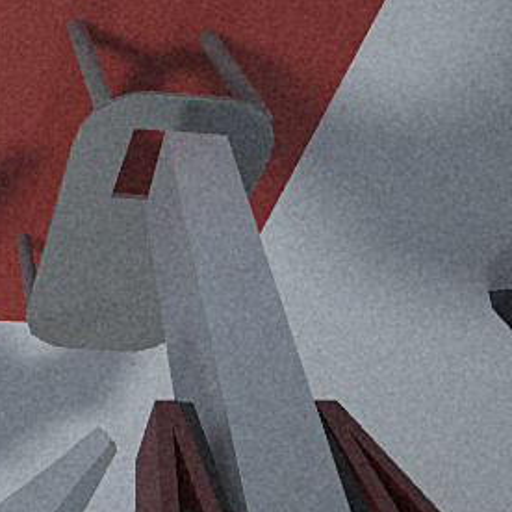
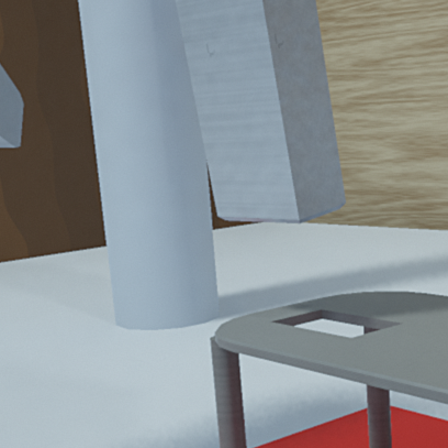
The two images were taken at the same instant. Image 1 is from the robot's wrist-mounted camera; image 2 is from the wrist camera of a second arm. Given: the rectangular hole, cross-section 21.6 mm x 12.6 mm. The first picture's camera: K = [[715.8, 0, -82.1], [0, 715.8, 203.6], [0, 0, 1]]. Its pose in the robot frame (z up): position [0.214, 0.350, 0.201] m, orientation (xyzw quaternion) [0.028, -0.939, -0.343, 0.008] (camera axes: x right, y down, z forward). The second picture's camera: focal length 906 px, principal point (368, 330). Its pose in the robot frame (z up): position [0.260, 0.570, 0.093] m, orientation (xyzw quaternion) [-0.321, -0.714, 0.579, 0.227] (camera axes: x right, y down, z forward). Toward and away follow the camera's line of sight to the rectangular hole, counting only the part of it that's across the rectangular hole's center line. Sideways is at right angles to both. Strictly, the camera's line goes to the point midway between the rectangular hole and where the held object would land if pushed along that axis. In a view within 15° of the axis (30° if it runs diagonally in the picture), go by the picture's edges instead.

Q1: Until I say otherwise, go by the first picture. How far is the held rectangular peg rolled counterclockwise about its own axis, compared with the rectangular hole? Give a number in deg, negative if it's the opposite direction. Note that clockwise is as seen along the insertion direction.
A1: 5
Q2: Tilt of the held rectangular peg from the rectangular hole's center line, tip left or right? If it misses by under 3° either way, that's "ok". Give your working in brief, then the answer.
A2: Tip at (183, 171)
50 mm back along its center line: (225, 351)
If it were straight, that would be at (267, 355)
The difference has a component of 38.2 px left
At about 6.41 px/mm, that's 38.2 / 6.41 = 6.0 mm
Its tail end leans asin(6.0 / 50) = 7° that way, so its tip points right
So: right
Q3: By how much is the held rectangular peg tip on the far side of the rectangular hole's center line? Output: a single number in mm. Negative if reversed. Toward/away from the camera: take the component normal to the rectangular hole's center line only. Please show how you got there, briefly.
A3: The first picture: tip at (183, 171), rectangular hole at (146, 165)
The second picture: tip at (281, 214), rectangular hole at (335, 322)
Let g be the gap along the axis, d the offset away from the first picture's camera, and s the offset to the right in the first picture
s ≈ 7.0 mm
In the first picture it looks 3.8 mm out along the axis: 0.65 g + 0.76 d - 0.02 s = 3.8
In the second picture it looks 20.3 mm out along the axis: 0.98 g - 0.05 d + 0.21 s = 20.3
Solving: g = 18.7 mm, d = -10.8 mm
So: -10.8
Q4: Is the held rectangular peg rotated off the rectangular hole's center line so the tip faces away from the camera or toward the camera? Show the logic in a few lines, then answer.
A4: Tip at (183, 171)
50 mm back along its center line: (225, 351)
If it were straight, that would be at (267, 355)
The difference has a component of 12.7 px toward the camera
At about 3.61 px/mm, that's 12.7 / 3.61 = 3.5 mm
Its tail end leans asin(3.5 / 50) = 4° that way, so its tip points away from the camera
So: away
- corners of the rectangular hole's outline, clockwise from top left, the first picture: (134, 128), (185, 132), (158, 200), (110, 197)
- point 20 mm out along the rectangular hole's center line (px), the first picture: (167, 218)
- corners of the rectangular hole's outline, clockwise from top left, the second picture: (270, 321), (321, 309), (403, 323), (351, 337)
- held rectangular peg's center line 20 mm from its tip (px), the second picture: (262, 104)
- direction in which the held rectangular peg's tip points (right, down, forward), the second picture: [0.14, 0.94, 0.32]
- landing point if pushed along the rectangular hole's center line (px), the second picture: (288, 314)
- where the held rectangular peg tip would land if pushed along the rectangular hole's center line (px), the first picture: (161, 123)
